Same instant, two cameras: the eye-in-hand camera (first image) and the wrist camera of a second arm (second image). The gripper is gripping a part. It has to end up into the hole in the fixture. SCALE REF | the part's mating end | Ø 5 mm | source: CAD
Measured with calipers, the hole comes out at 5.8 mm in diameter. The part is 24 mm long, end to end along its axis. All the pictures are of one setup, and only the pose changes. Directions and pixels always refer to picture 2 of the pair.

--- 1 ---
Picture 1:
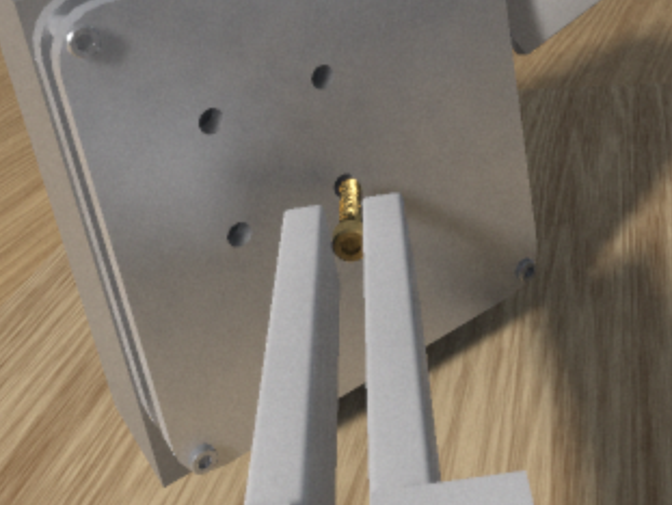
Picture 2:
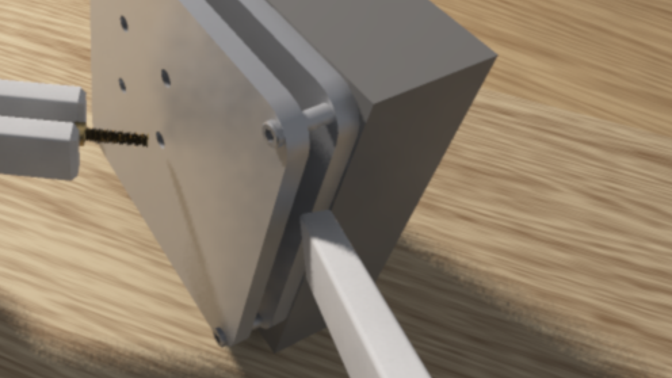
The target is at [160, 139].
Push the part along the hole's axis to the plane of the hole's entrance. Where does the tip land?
[159, 136]

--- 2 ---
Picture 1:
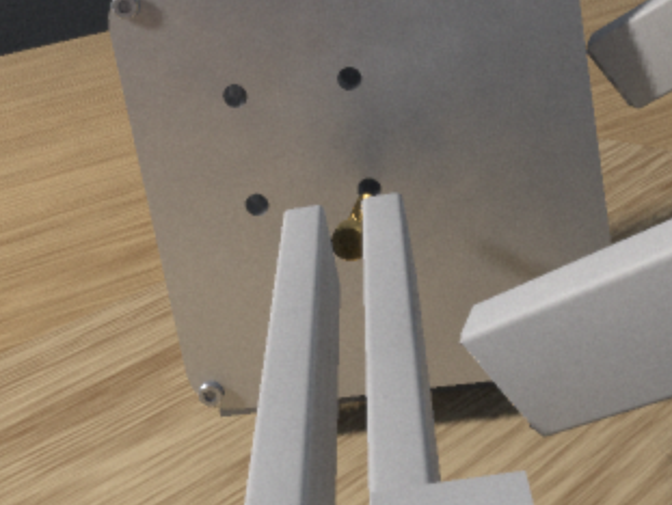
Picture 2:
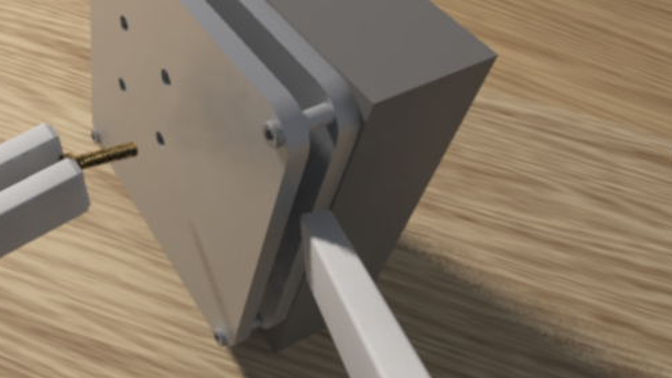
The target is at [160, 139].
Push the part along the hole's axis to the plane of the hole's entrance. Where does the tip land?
[160, 139]

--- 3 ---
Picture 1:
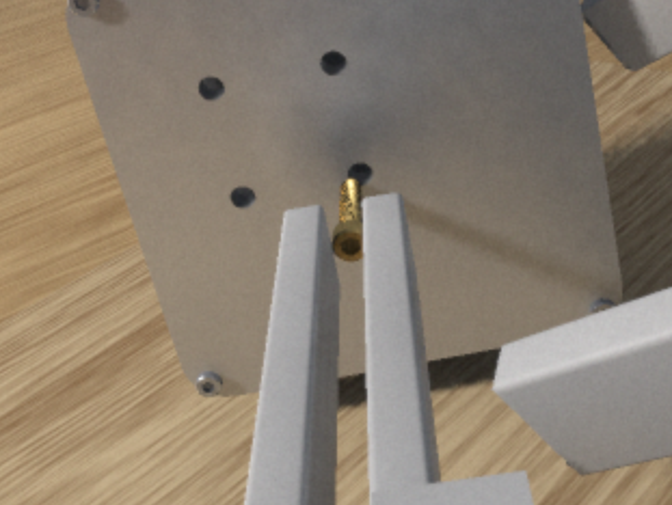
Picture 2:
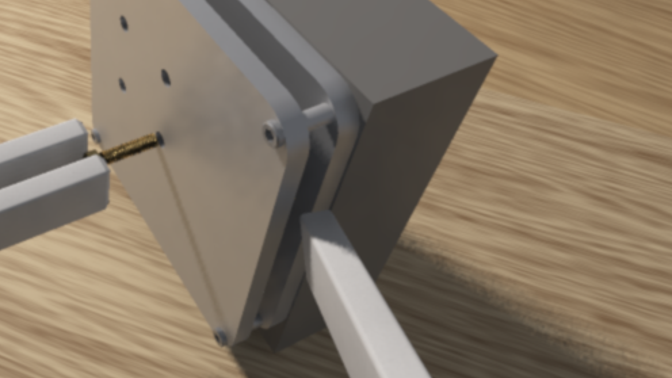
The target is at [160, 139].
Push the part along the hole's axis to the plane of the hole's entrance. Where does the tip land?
[155, 139]

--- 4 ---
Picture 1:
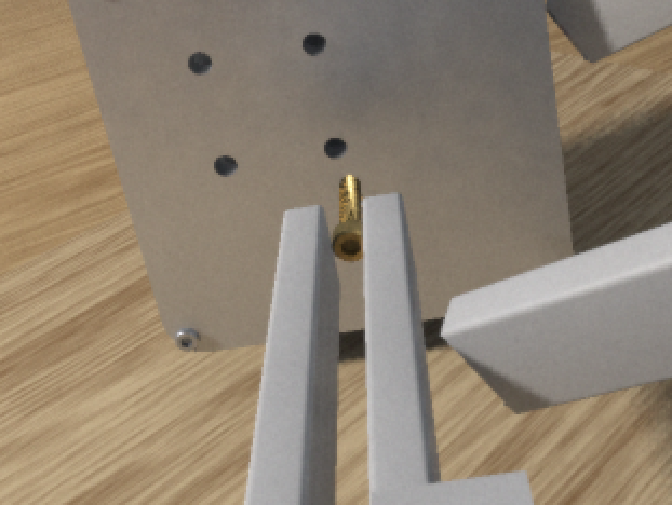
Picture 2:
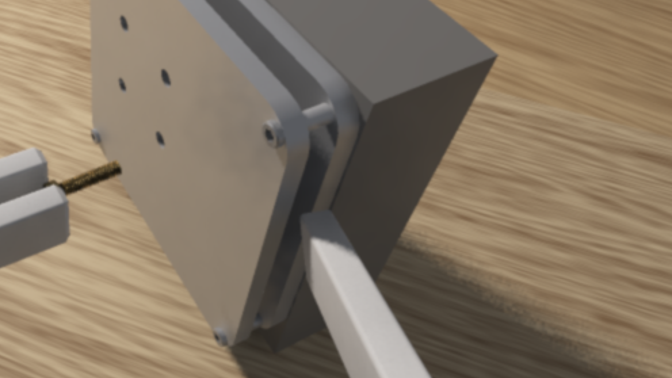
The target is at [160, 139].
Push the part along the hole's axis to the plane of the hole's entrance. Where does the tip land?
[165, 149]

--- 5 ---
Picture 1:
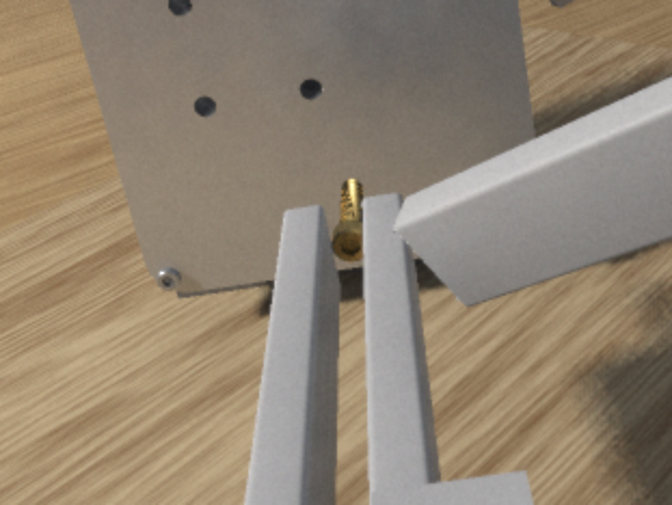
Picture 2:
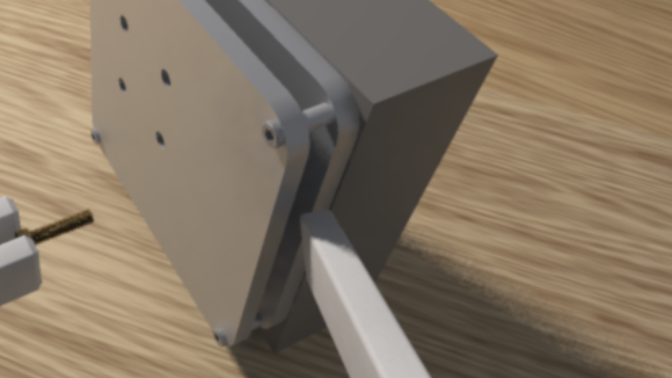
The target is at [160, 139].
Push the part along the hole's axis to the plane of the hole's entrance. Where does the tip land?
[169, 185]

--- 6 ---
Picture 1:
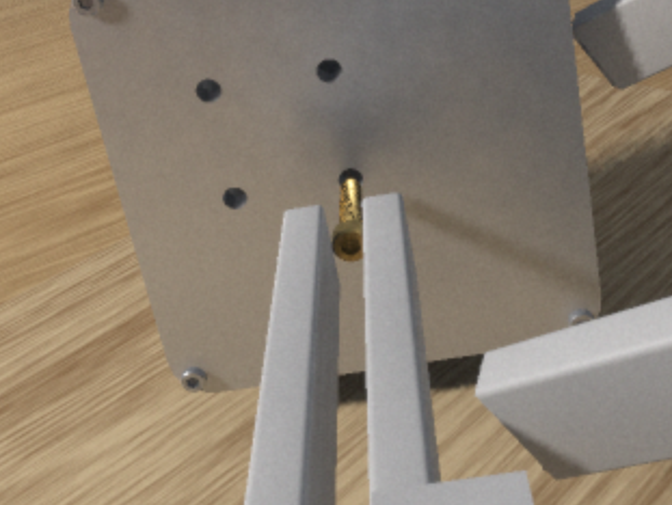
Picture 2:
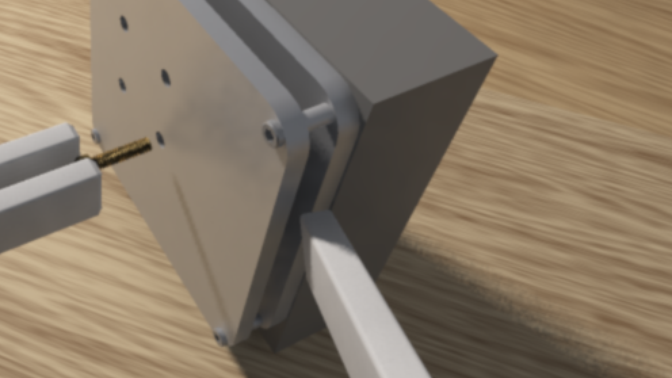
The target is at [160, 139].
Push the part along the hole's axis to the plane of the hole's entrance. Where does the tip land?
[160, 139]
